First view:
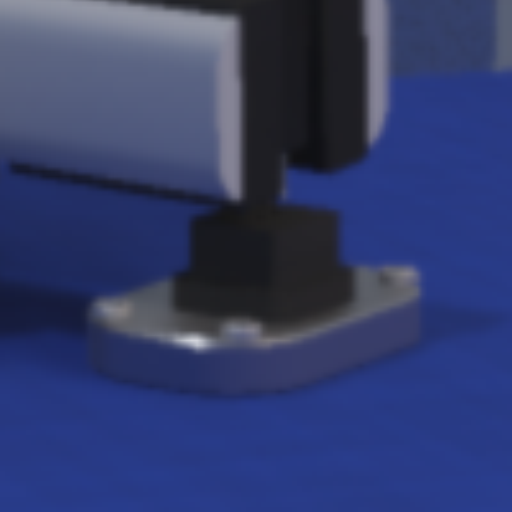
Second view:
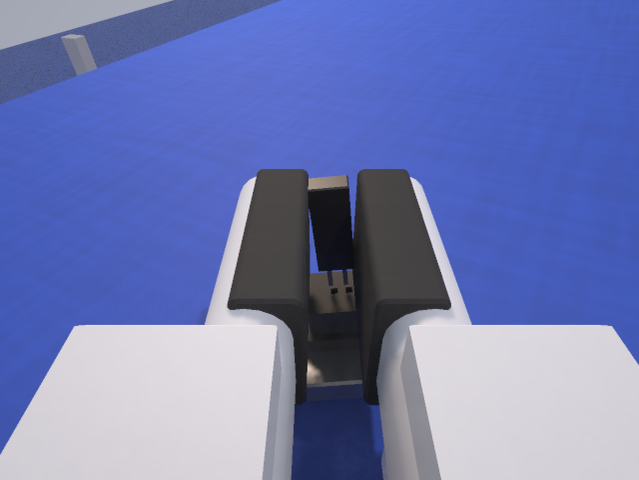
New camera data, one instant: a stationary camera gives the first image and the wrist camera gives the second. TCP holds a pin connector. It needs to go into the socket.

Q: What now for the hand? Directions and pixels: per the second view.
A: Move the pin connector 1 mm right. Then guide it straight in.
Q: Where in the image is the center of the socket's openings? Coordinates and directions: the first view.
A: (265, 214)
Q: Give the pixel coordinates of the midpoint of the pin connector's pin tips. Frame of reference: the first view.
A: (272, 200)
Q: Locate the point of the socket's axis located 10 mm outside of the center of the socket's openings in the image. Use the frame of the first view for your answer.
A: (267, 136)
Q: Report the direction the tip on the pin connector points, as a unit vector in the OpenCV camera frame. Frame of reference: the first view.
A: [-0.02, 1.00, 0.04]
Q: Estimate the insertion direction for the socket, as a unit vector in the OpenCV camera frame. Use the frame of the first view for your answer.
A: [-0.02, 1.00, 0.06]
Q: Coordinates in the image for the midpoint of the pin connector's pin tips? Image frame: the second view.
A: (338, 283)
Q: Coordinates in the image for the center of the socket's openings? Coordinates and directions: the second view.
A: (341, 290)
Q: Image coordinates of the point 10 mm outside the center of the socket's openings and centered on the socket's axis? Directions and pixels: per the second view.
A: (339, 258)
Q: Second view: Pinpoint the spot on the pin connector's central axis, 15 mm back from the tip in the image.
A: (333, 234)
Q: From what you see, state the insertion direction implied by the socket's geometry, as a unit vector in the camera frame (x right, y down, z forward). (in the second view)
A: [0.08, 0.77, 0.63]
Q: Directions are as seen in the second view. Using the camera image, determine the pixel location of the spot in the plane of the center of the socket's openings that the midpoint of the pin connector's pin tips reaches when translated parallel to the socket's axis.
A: (338, 289)
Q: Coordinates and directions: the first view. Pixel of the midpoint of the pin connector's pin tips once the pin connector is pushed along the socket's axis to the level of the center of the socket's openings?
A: (271, 214)
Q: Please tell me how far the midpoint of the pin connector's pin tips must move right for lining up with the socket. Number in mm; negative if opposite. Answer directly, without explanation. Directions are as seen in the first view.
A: -1
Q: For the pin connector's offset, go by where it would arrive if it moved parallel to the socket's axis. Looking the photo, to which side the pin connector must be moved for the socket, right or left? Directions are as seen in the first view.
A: Left
